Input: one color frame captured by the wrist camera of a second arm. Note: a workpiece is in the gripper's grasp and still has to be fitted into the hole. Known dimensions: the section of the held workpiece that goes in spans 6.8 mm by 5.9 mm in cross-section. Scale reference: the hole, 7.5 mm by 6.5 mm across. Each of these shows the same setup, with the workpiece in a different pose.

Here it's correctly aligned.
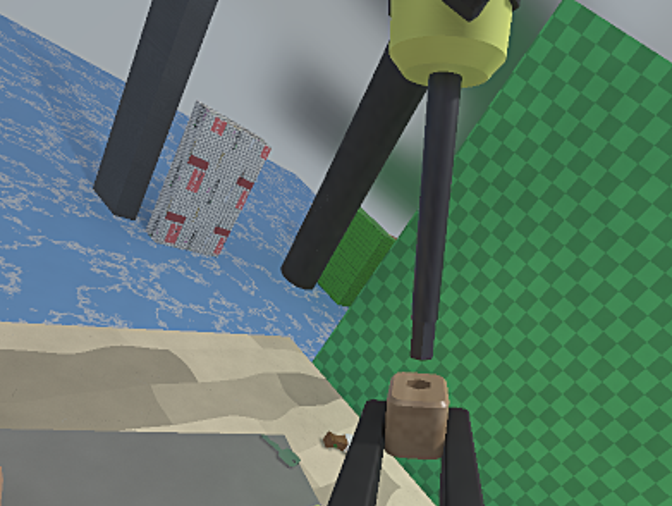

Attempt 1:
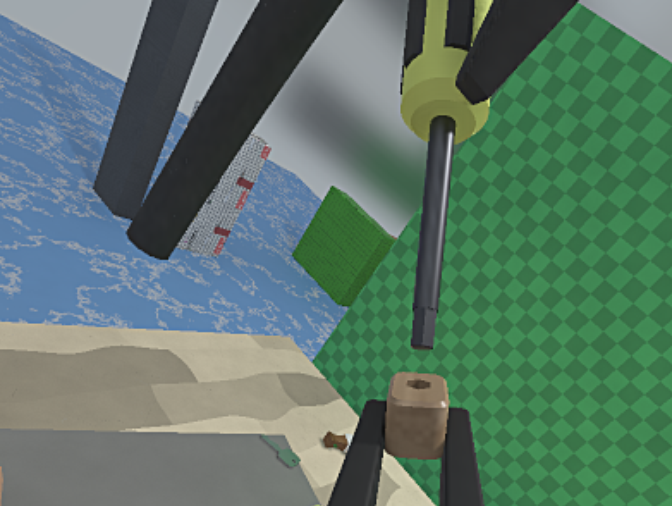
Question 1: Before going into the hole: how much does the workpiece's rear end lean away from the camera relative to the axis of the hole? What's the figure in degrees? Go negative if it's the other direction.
26

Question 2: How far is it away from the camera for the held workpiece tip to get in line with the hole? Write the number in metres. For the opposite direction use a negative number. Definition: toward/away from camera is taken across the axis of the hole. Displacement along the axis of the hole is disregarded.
-0.0002

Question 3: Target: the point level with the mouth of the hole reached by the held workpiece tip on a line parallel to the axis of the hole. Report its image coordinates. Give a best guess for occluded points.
(418, 383)

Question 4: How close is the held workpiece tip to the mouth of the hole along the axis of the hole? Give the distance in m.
0.0099 m

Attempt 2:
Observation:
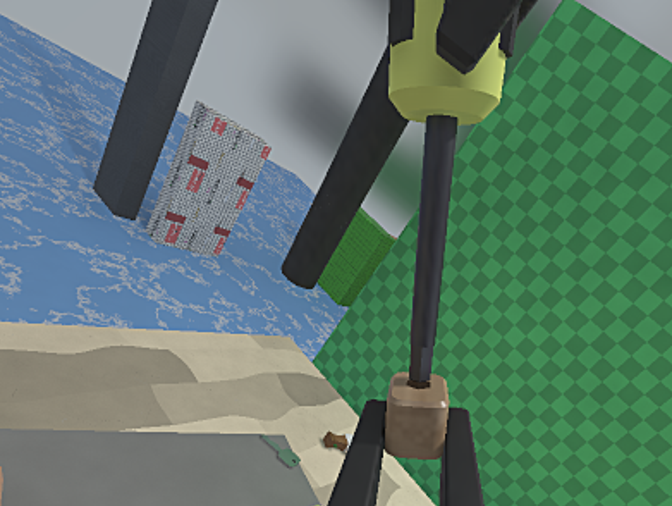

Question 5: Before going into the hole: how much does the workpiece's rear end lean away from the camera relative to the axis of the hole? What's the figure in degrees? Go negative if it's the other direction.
-1

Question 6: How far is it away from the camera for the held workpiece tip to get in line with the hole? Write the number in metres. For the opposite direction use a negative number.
-0.0018

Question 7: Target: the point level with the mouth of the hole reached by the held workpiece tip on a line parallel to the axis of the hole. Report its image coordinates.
(419, 381)

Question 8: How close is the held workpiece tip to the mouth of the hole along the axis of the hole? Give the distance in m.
0.0009 m

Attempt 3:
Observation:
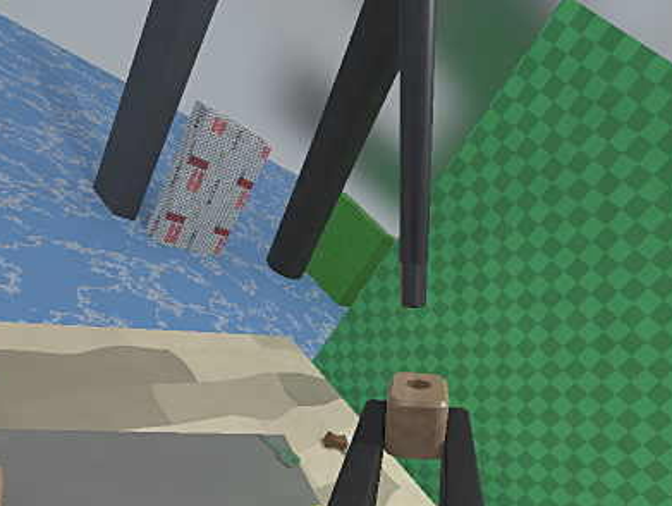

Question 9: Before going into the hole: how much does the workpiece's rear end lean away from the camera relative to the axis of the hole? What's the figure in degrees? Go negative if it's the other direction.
-1

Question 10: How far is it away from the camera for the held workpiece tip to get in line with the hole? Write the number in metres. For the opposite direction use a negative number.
0.0024

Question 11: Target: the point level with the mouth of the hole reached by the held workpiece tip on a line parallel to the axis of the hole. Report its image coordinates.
(406, 386)

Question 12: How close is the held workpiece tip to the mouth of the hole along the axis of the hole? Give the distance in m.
0.0213 m

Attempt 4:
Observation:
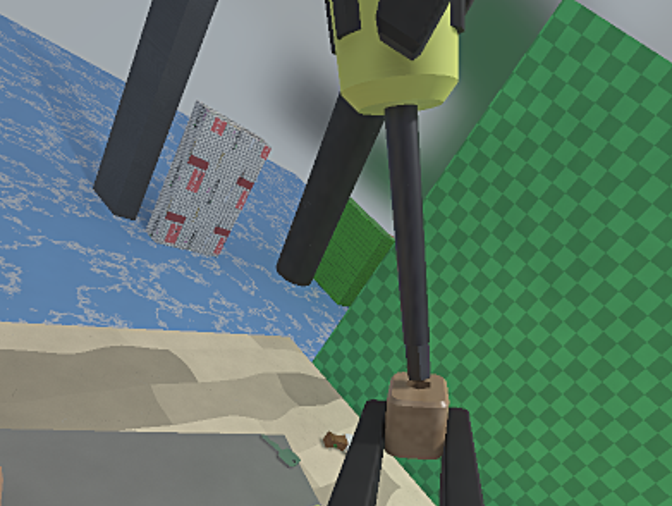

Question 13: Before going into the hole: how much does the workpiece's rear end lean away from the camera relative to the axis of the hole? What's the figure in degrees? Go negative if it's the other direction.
-4

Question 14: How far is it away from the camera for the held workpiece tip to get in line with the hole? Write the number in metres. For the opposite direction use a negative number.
0.0002

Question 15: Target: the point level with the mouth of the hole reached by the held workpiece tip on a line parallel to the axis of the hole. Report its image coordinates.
(418, 384)

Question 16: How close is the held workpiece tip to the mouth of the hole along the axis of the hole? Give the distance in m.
0.0021 m

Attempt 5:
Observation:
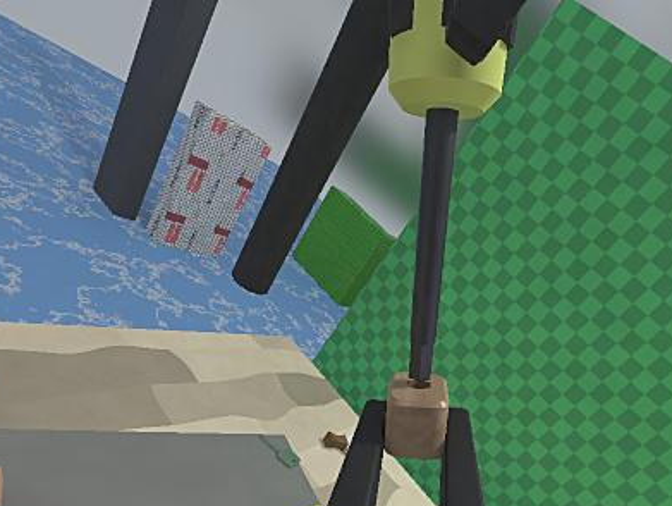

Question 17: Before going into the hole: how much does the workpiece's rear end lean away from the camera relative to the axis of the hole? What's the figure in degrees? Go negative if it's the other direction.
0

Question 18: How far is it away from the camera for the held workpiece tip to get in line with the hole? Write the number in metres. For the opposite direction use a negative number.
-0.0002

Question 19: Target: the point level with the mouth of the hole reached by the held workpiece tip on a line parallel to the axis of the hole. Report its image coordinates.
(418, 384)

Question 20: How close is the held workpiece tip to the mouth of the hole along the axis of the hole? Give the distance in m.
0.0019 m

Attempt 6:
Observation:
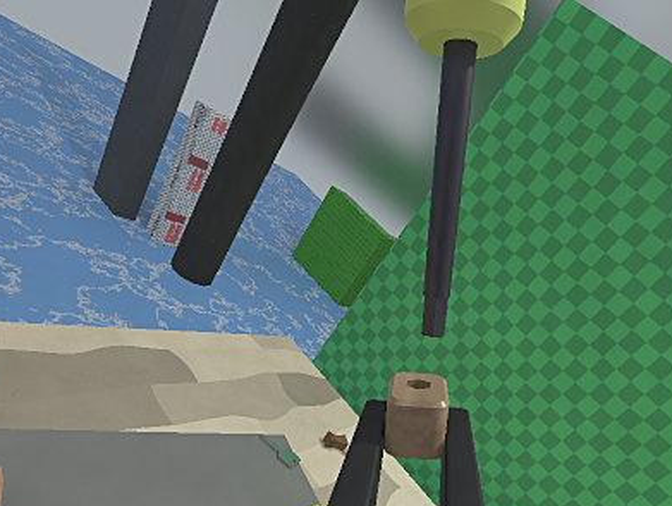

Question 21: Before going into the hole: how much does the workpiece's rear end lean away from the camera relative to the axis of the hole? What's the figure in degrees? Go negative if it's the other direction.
0

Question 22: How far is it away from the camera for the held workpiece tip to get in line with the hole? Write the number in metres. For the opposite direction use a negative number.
-0.0022

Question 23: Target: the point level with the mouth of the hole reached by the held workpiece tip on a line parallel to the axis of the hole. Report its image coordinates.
(428, 382)

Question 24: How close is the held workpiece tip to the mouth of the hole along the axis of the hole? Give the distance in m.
0.0133 m

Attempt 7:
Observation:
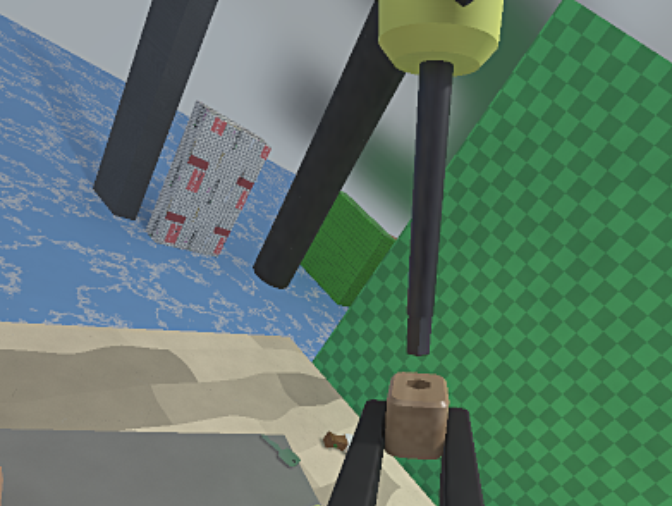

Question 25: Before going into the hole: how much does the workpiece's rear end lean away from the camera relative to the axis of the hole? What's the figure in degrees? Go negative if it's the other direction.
-1

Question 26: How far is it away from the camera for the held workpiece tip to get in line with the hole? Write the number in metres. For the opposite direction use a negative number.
0.0006

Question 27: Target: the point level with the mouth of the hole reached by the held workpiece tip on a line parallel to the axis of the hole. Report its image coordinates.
(414, 384)

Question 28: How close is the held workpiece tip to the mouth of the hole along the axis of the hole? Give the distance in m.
0.0090 m
